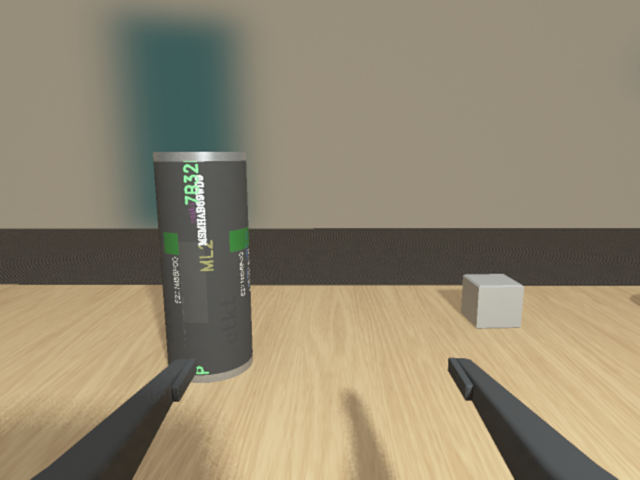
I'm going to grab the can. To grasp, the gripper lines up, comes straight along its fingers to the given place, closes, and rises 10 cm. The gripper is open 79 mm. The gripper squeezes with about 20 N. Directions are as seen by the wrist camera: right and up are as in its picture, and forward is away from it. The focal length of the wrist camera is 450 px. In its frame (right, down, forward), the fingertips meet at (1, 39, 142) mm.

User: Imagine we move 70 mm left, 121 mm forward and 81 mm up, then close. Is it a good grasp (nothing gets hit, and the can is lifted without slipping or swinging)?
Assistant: Yes.

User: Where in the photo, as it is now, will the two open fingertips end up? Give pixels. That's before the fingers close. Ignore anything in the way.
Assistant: (132, 169) and (268, 168)

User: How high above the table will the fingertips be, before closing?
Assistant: 125 mm

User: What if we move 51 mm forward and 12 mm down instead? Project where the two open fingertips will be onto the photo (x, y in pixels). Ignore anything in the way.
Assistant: (229, 359) and (413, 358)

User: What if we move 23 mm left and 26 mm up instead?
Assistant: (125, 282) and (375, 281)
